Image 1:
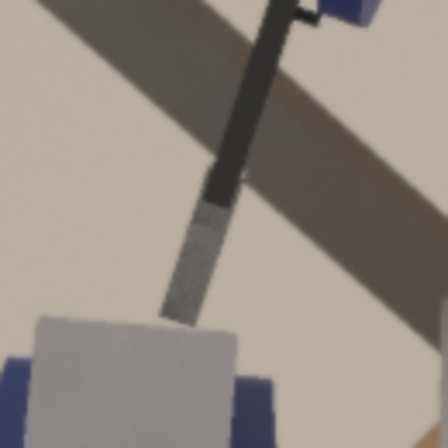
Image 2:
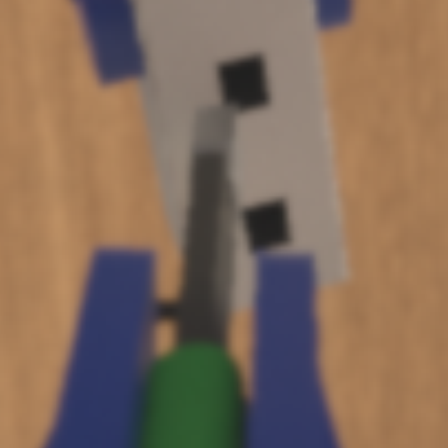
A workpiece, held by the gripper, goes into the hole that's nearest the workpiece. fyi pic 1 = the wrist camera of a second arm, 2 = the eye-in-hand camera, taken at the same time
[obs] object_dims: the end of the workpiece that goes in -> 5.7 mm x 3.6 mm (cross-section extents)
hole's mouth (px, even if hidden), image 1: [142, 342]
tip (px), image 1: [179, 315]
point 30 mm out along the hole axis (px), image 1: [170, 31]
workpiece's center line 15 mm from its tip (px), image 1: [228, 169]
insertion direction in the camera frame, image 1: [-0.08, 0.99, -0.08]
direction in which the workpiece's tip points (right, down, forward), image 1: [-0.33, 0.92, 0.20]
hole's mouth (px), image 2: [243, 85]
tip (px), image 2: [220, 133]
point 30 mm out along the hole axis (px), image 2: [339, 319]
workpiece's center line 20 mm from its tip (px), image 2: [211, 238]
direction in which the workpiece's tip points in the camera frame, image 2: [-0.07, -0.42, 0.91]
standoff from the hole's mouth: 0.003 m
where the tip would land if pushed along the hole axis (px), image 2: [212, 112]
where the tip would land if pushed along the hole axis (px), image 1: [176, 346]
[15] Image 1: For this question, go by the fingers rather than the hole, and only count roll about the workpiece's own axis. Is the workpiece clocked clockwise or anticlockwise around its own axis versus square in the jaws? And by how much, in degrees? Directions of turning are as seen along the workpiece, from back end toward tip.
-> 9° anticlockwise
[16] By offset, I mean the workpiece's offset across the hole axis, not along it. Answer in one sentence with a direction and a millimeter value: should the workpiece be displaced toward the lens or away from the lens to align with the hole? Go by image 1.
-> It should be displaced 2 mm toward the lens.
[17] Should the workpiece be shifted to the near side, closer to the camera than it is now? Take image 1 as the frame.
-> Yes
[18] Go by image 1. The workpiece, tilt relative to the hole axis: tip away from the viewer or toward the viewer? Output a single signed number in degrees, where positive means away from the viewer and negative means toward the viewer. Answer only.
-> 19
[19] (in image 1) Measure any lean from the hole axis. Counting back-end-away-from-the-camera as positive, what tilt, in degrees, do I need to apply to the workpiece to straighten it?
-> 19 degrees
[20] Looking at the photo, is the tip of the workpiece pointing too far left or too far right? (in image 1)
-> It's pointing too far left.
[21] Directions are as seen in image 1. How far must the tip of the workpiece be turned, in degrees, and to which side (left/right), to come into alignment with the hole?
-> 13 degrees, right
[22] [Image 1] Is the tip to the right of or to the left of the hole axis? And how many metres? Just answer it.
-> 0.003 m right
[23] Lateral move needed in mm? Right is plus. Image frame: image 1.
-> -3 mm
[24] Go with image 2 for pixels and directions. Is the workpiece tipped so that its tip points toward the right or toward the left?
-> Its tip points toward the right.
